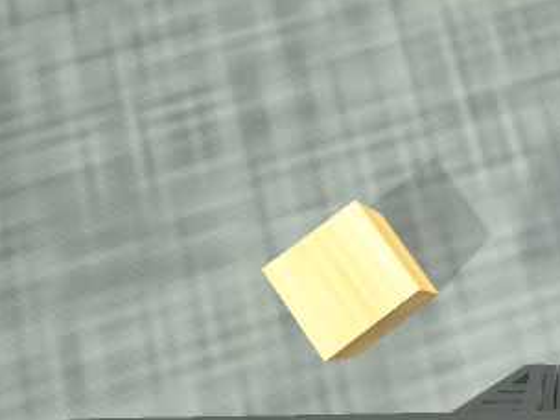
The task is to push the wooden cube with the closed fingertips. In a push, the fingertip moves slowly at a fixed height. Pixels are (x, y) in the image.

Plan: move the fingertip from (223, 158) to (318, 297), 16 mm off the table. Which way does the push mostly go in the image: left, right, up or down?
down

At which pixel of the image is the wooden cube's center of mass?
(355, 282)

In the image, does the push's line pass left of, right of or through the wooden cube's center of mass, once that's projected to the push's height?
Left of it

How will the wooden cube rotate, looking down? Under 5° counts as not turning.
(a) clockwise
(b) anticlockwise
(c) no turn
b
